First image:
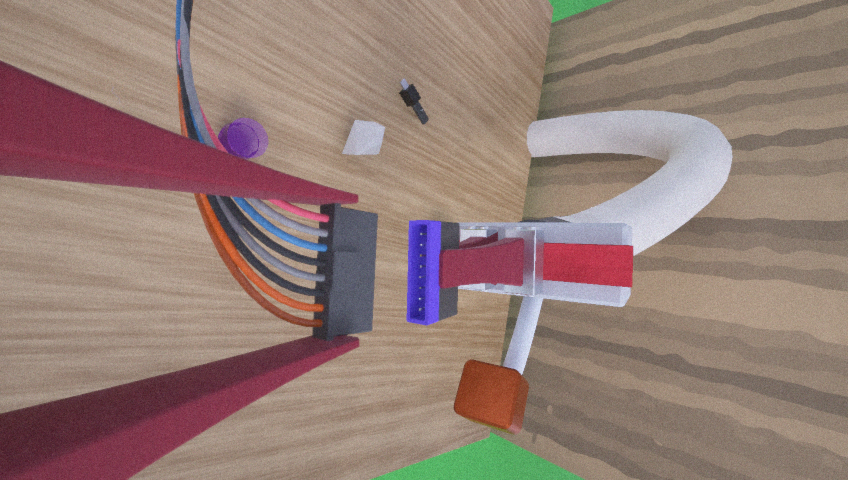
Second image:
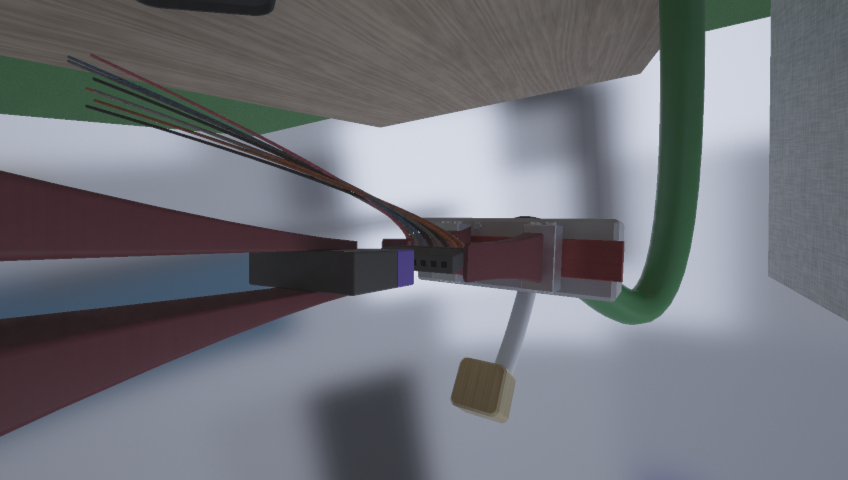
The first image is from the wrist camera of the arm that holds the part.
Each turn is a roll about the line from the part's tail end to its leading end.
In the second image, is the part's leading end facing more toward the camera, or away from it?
Toward
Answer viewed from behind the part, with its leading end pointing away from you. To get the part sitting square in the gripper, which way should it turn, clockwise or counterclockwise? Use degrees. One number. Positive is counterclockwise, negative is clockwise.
-0.3
